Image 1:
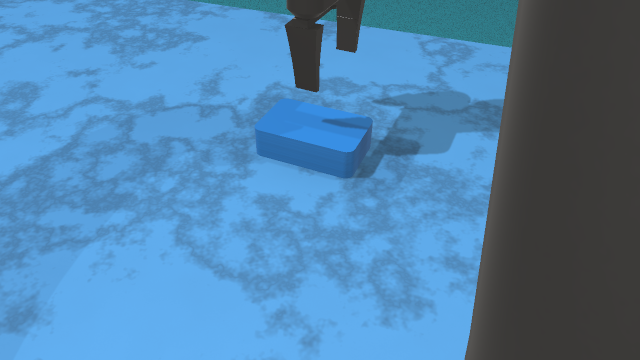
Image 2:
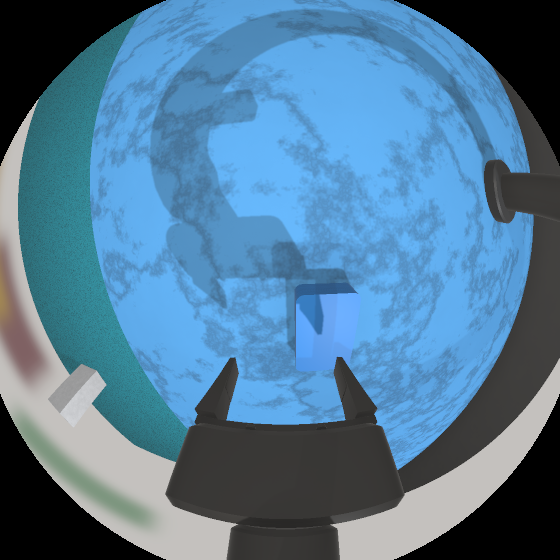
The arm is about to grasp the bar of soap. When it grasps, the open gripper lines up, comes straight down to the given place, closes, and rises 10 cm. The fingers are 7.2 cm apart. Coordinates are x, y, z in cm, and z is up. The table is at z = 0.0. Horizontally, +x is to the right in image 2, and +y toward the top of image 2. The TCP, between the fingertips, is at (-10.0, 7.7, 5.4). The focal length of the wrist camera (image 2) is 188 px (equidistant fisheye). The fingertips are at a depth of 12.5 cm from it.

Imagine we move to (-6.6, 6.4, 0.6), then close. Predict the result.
It's held firmly, and lifts cleanly.
